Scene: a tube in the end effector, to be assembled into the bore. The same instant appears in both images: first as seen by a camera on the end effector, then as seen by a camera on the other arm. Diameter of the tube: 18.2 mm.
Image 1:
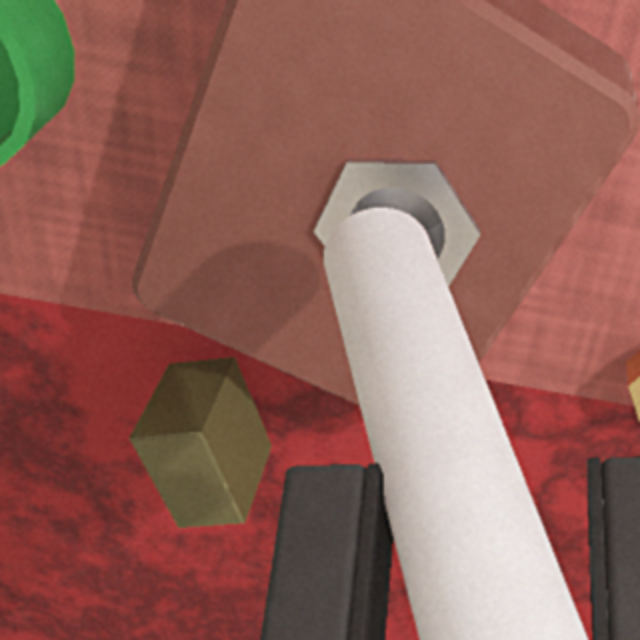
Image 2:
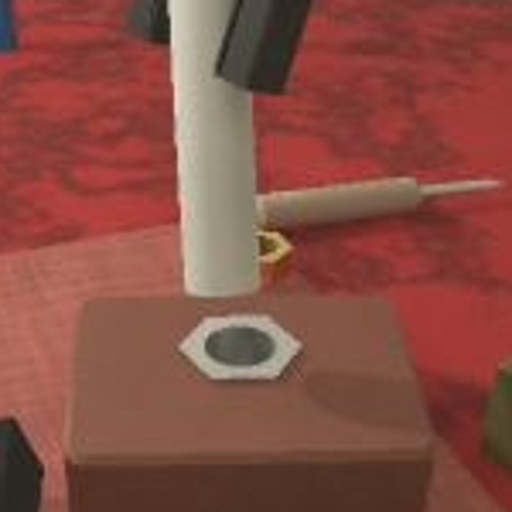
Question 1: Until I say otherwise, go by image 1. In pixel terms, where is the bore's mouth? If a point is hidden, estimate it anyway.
(396, 233)

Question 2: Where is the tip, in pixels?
(377, 255)

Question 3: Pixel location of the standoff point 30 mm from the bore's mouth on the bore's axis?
(374, 319)

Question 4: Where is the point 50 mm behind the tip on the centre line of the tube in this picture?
(445, 466)

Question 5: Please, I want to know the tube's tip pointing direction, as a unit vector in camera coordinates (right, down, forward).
[-0.28, -0.71, 0.64]

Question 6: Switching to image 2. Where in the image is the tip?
(223, 287)

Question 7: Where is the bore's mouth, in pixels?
(240, 345)

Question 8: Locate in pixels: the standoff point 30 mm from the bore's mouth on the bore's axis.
(244, 243)

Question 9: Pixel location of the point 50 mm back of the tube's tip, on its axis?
(212, 80)

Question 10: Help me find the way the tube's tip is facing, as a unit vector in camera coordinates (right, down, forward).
[0.03, 0.94, 0.35]

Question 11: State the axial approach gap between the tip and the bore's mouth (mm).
19.5 mm

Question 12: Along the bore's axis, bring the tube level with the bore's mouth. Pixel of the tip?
(221, 353)

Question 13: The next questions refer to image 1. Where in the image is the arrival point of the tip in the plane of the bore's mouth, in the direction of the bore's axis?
(392, 203)

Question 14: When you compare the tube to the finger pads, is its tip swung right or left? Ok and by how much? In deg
left, 18°

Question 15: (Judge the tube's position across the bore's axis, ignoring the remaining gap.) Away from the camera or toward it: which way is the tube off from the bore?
toward

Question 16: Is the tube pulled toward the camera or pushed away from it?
pulled

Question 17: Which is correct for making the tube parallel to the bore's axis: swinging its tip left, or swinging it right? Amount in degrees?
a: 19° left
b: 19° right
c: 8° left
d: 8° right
b

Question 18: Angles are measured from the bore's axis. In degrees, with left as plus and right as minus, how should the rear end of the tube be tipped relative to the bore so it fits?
+19°

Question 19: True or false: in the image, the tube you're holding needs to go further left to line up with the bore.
False

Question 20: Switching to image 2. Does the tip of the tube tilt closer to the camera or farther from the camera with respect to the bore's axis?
closer
